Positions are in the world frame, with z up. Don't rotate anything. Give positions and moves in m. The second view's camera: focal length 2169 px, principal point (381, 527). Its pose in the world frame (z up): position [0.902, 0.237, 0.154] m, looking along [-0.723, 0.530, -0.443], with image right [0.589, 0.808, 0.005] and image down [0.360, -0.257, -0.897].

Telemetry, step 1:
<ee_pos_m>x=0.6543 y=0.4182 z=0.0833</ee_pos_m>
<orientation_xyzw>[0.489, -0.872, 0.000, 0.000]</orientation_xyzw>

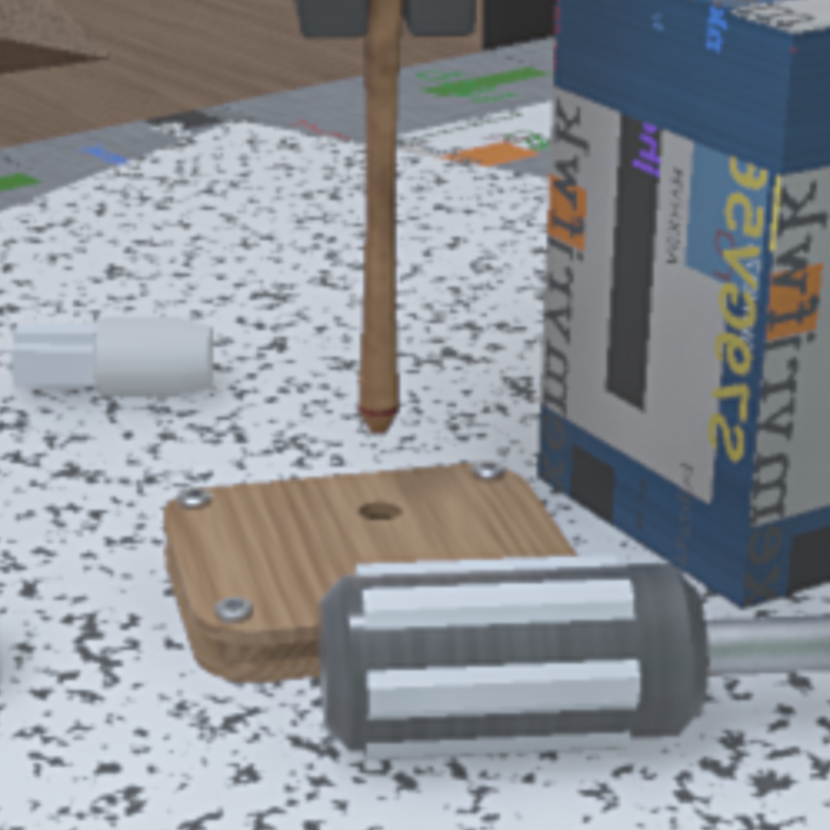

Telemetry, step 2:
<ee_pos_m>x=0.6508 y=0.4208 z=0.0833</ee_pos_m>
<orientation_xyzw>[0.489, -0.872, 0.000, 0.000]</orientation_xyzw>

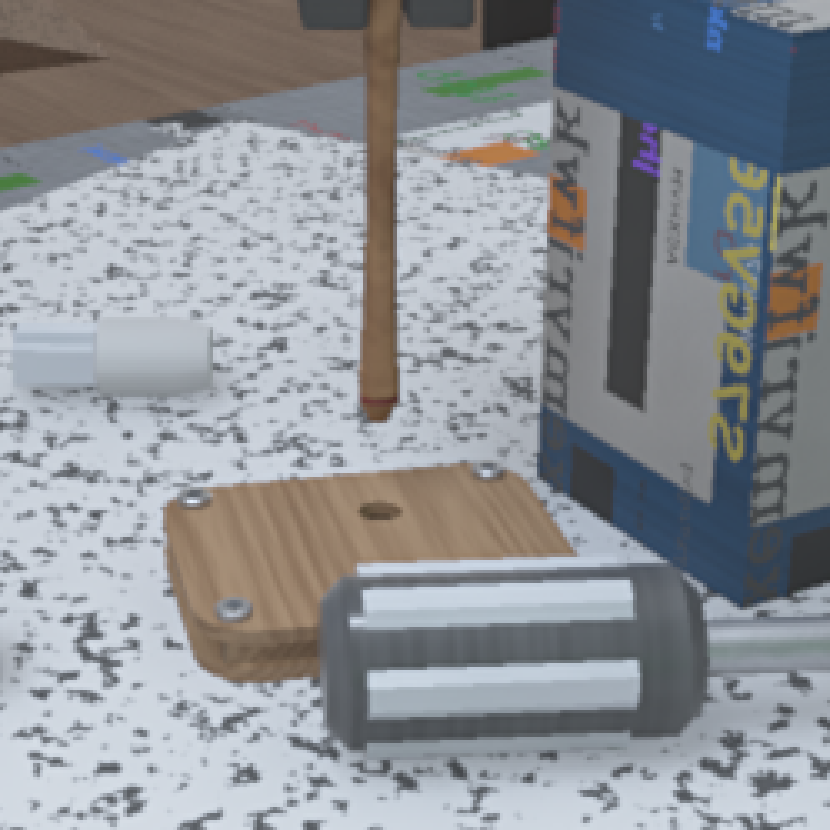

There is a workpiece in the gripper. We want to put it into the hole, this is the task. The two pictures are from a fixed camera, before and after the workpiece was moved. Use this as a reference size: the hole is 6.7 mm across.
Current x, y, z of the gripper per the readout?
x=0.6508 y=0.4208 z=0.0833
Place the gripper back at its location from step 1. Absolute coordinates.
x=0.6543 y=0.4182 z=0.0833
